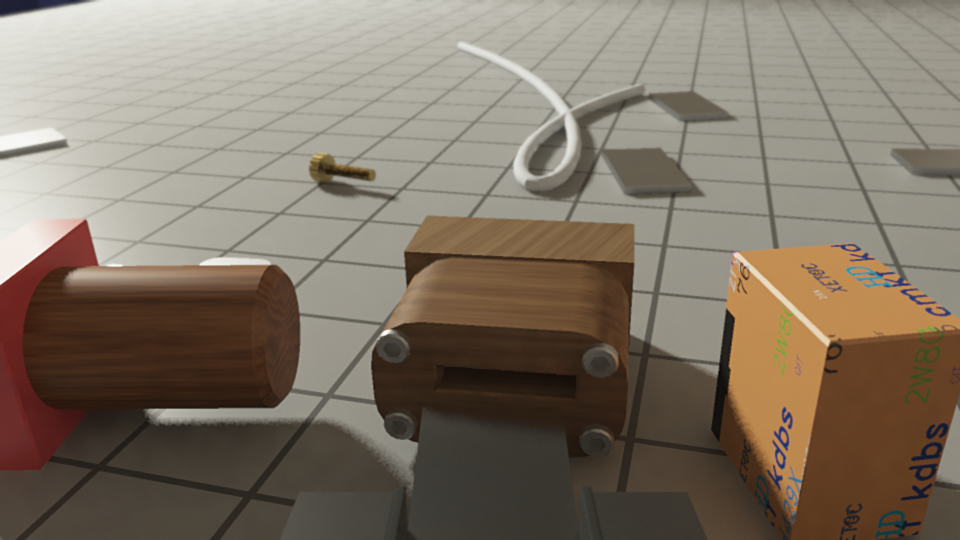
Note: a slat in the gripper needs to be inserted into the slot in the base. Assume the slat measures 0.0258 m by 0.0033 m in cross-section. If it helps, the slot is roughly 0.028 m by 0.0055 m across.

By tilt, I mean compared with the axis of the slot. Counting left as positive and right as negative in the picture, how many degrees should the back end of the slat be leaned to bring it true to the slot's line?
9°
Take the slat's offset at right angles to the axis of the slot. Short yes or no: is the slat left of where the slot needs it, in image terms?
Yes
